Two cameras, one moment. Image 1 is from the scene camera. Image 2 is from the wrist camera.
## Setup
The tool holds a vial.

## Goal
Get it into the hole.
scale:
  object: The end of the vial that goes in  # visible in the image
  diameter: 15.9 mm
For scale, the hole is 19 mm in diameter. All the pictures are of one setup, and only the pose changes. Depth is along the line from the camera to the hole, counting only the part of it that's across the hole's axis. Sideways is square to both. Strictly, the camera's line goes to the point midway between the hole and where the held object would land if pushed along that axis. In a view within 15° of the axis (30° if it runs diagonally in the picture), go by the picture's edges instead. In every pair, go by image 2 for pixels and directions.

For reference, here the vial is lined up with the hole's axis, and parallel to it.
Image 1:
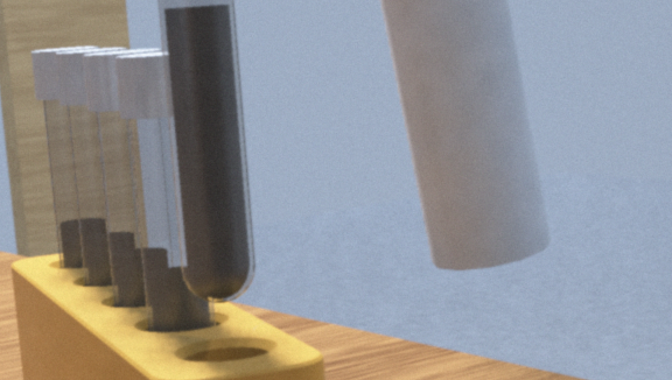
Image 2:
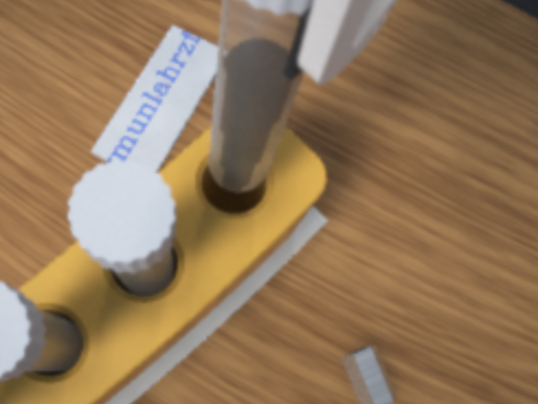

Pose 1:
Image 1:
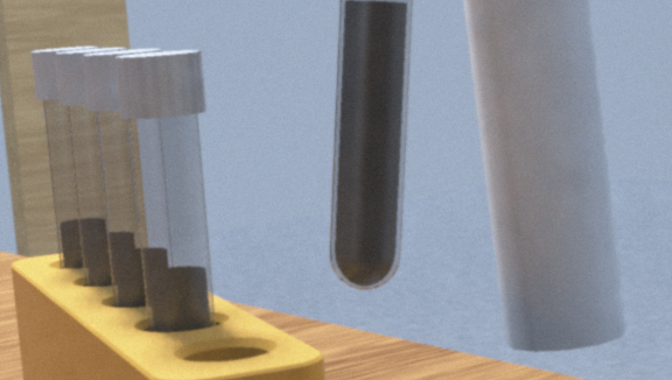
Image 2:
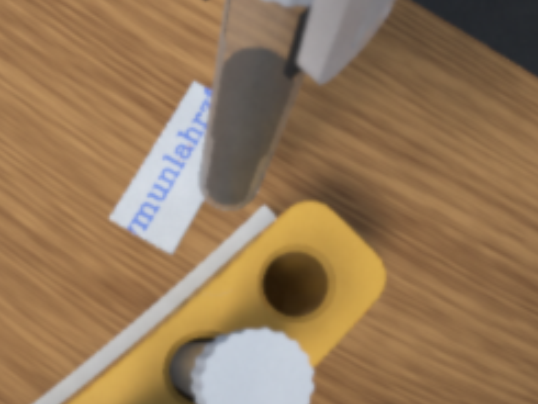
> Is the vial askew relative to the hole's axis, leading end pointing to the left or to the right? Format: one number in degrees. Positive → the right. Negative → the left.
4
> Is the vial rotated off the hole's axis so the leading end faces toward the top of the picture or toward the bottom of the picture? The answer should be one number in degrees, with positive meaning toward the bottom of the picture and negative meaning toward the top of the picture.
5
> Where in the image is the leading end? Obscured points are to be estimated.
(226, 190)
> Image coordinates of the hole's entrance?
(297, 283)
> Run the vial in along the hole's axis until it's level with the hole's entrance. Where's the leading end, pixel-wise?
(220, 197)

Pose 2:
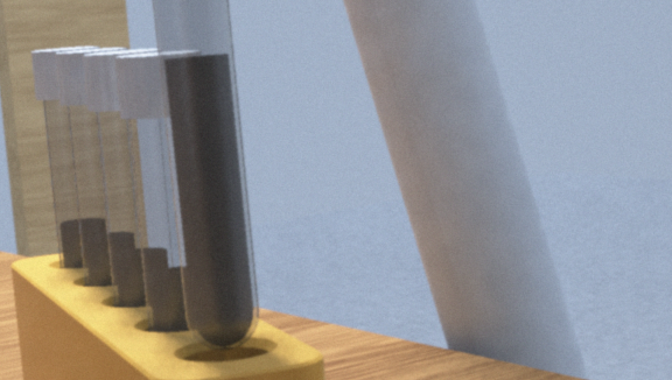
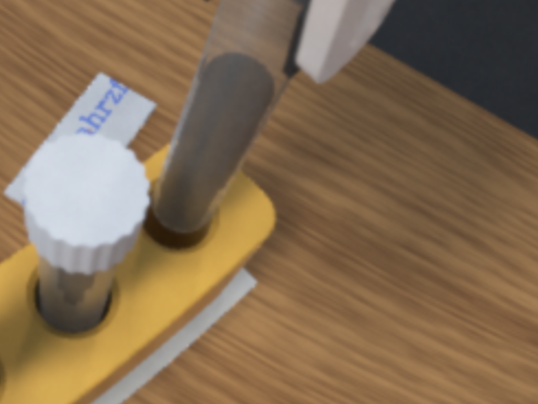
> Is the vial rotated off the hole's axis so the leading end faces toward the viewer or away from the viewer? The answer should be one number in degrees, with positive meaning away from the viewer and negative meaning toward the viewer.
1
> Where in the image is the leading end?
(178, 212)
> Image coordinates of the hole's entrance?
(177, 213)
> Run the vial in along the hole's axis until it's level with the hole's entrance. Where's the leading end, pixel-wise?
(178, 212)
